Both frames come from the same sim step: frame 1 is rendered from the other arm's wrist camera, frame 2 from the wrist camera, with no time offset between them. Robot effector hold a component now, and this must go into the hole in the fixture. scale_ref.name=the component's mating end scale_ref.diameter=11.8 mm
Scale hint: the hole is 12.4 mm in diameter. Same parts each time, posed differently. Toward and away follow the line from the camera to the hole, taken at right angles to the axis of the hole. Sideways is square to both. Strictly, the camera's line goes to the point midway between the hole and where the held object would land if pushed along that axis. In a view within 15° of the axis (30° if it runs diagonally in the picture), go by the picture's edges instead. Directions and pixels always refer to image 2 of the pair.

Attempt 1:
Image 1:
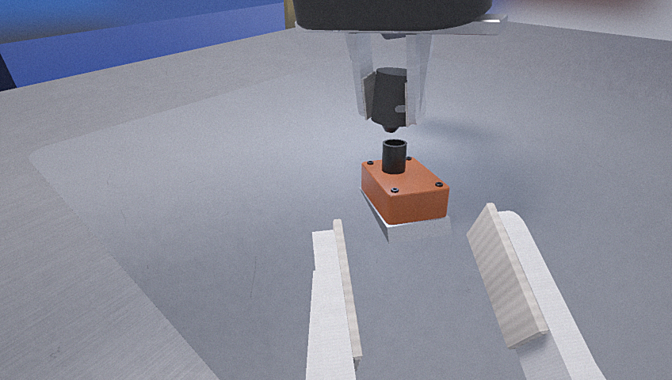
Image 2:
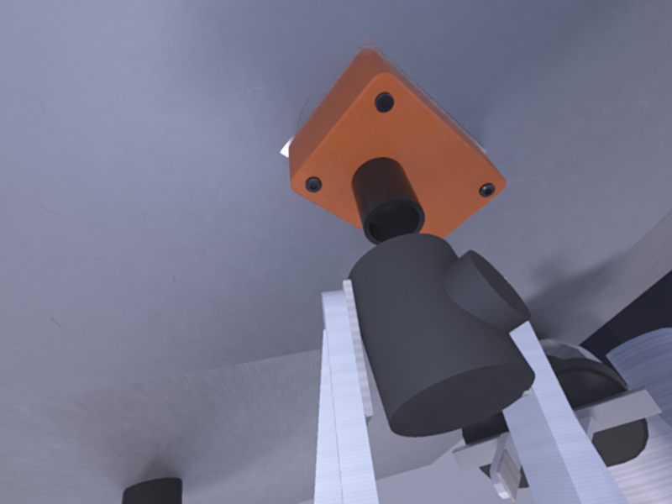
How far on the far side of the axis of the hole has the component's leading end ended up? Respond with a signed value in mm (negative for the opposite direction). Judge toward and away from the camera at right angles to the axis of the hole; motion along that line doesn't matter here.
+1.6

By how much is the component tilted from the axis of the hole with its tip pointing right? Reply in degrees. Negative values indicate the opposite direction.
-5
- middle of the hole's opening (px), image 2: [394, 224]
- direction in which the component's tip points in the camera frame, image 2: [-0.22, -0.68, 0.70]

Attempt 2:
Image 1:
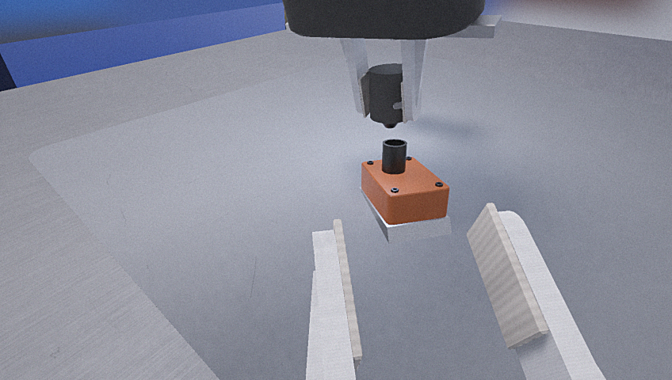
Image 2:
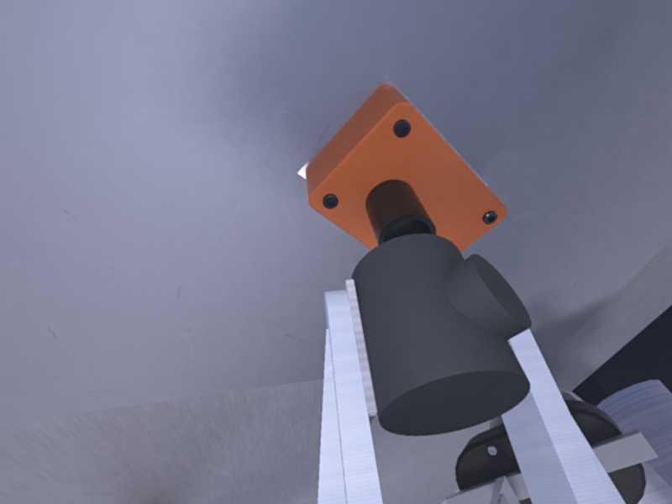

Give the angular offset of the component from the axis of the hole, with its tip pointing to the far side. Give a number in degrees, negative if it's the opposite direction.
-6

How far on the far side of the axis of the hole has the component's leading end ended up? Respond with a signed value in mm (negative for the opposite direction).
-4.4

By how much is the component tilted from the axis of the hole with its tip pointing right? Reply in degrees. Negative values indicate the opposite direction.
+2
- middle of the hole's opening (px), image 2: [407, 239]
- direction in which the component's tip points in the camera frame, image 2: [-0.13, -0.70, 0.71]

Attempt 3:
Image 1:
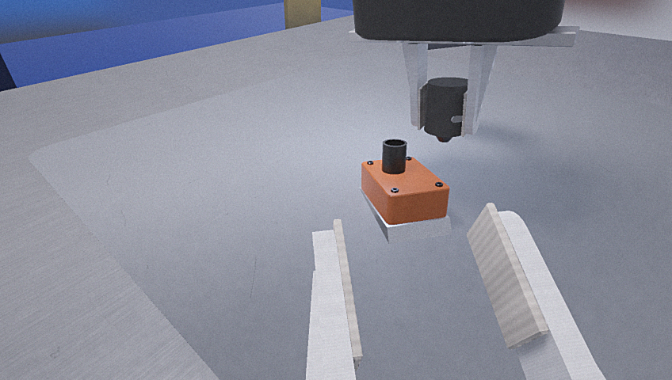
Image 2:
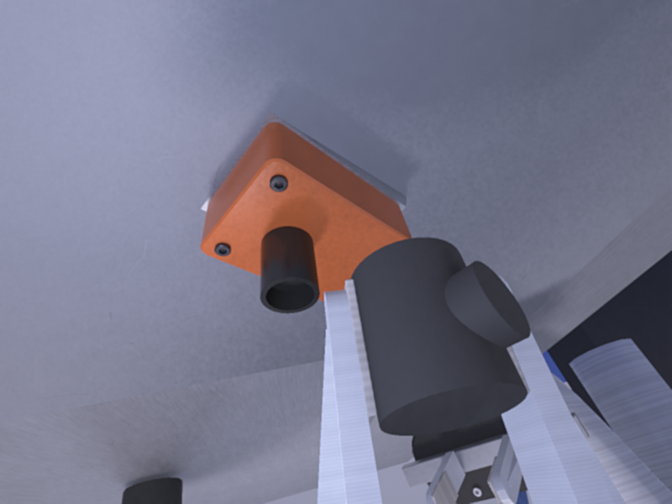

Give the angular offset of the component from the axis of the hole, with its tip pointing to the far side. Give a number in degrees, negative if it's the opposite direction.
-3

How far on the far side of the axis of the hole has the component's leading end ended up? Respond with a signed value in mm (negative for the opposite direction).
-10.7

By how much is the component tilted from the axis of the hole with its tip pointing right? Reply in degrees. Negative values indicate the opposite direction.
0
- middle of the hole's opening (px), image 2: [290, 296]
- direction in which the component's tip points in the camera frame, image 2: [-0.14, -0.75, 0.65]

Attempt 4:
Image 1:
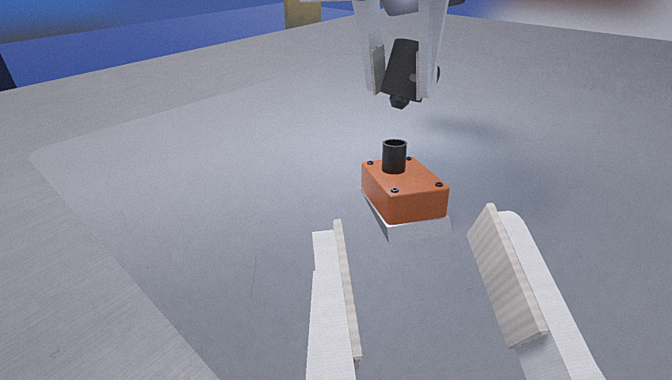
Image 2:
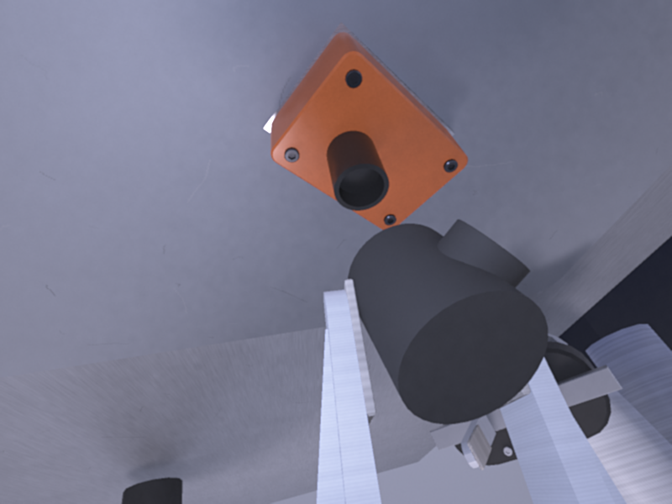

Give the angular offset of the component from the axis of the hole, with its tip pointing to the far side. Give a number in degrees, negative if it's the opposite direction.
+18

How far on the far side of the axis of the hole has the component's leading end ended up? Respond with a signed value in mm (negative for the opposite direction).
+6.4

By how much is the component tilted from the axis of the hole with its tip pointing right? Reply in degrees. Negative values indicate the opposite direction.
-12
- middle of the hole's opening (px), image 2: [361, 188]
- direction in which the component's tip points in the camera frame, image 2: [-0.22, -0.39, 0.89]

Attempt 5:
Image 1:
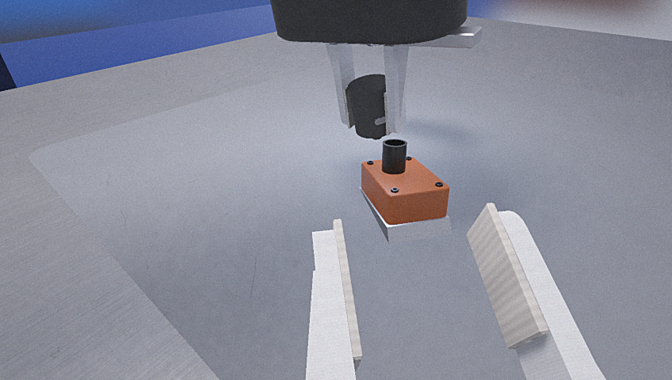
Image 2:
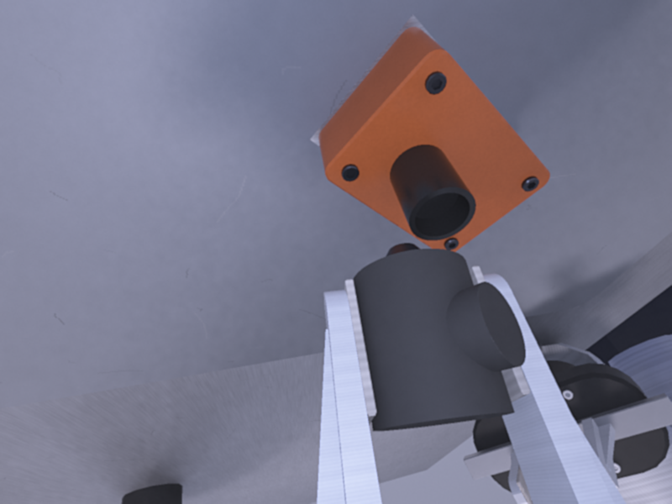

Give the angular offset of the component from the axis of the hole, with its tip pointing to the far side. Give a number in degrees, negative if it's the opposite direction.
-14

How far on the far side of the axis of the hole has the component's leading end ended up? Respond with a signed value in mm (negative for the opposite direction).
+1.2

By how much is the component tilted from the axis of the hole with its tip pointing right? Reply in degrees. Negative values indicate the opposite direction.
+8
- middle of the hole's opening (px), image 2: [442, 215]
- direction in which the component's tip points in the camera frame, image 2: [-0.11, -0.87, 0.48]

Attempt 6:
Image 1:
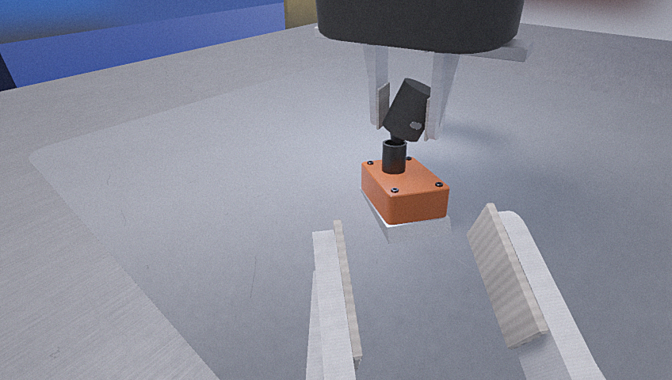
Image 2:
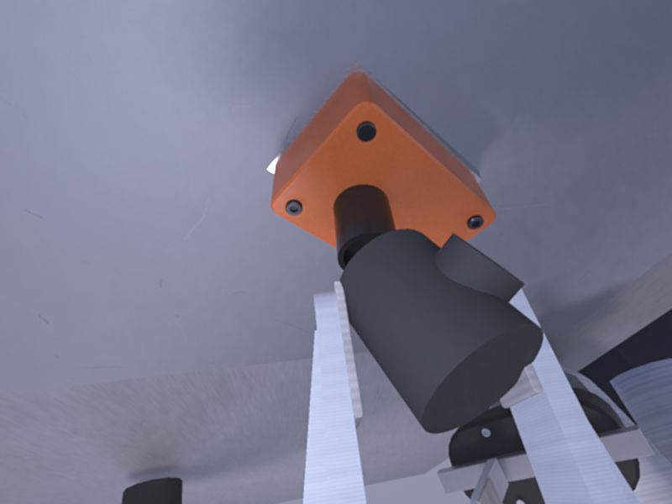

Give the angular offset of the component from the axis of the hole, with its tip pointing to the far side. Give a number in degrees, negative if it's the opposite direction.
+4

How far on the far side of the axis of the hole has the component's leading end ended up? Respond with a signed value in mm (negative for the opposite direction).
0.0

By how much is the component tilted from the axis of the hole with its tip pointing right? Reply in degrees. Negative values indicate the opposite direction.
-24
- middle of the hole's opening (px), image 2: [369, 256]
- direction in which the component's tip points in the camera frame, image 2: [-0.44, -0.53, 0.72]
